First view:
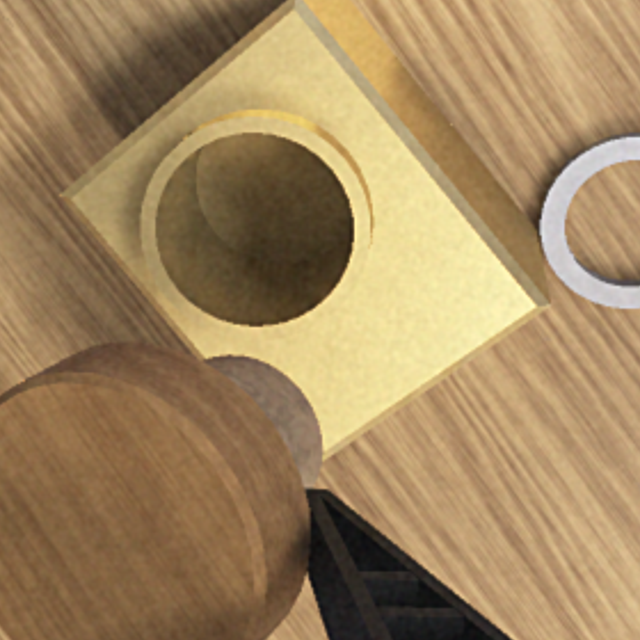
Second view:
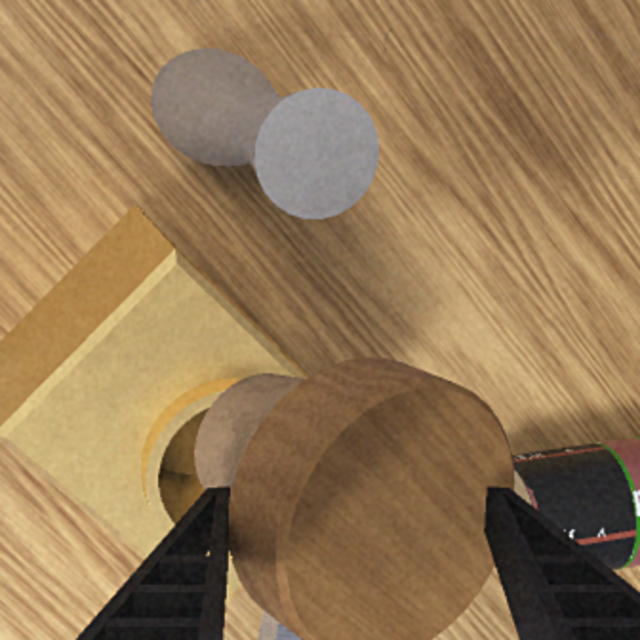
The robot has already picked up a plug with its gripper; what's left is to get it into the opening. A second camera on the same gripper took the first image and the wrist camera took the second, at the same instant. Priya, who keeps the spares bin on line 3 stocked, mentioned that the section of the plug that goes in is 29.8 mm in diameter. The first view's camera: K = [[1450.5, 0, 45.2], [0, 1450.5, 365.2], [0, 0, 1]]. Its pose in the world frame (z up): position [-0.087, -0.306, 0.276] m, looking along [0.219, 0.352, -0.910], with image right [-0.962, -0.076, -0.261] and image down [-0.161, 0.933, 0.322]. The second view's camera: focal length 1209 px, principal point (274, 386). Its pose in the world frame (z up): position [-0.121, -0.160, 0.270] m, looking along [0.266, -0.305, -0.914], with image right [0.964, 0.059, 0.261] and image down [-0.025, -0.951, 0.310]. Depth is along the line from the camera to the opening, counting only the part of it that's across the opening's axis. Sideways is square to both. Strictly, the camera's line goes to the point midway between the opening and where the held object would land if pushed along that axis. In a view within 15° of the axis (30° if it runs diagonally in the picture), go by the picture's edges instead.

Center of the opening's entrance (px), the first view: (253, 231)
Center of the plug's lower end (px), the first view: (242, 436)
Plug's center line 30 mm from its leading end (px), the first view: (134, 518)
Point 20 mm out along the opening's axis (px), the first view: (234, 265)
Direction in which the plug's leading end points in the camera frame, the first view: [0.54, -0.29, 0.79]
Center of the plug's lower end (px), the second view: (257, 442)
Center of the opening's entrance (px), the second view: (235, 474)
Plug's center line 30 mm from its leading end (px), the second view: (367, 504)
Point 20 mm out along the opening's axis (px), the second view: (261, 516)
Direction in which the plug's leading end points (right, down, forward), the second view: [-0.54, -0.26, 0.80]
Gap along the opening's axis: 34 mm
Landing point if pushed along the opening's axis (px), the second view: (212, 379)
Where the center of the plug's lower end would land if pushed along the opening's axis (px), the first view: (272, 357)
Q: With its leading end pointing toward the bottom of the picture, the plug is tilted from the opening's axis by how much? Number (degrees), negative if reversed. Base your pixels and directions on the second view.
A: 1
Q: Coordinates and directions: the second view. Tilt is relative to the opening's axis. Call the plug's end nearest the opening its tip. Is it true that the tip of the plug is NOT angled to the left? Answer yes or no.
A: no
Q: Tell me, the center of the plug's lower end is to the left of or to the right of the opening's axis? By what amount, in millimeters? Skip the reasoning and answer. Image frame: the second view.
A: Left, 4 mm
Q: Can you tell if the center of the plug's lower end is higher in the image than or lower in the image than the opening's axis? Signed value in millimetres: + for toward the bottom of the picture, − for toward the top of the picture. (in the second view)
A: -20
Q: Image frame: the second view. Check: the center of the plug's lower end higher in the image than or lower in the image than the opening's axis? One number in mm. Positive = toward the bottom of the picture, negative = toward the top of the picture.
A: -20
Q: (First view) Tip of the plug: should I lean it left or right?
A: Left.
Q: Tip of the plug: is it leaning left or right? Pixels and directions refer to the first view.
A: Right.
